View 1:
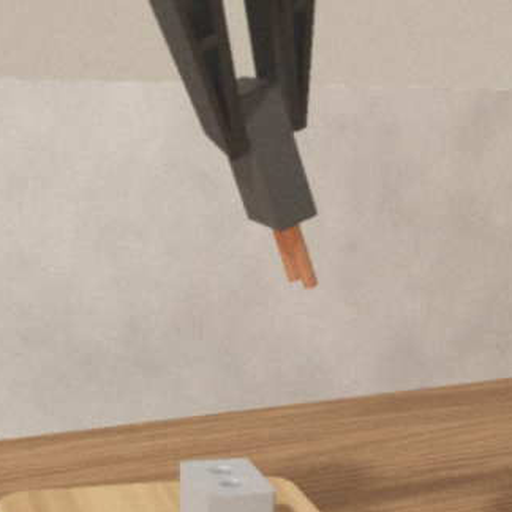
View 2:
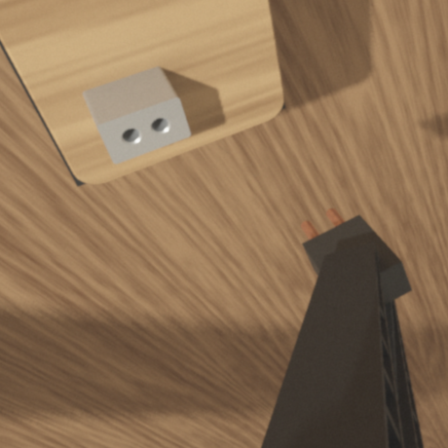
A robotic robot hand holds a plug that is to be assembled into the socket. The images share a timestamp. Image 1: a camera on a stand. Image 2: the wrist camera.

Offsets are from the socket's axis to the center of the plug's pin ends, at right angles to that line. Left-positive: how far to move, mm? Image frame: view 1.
15 mm

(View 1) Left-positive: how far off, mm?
-15 mm

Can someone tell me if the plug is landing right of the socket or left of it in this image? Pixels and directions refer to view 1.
It's landing right of it.

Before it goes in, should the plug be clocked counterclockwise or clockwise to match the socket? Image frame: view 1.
clockwise

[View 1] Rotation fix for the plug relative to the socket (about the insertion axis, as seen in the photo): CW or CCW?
CW

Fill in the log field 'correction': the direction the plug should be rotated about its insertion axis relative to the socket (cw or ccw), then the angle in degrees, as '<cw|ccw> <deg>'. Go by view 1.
cw 6.9

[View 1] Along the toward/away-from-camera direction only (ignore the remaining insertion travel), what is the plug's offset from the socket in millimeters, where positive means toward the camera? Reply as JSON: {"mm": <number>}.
{"mm": -39}

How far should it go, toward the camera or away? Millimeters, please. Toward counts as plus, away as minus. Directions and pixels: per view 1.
+39 mm

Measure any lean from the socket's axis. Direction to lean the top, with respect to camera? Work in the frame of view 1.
Away from the camera.

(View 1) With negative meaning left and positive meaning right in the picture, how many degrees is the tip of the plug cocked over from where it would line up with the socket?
19.4°

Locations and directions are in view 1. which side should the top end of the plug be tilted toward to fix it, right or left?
right
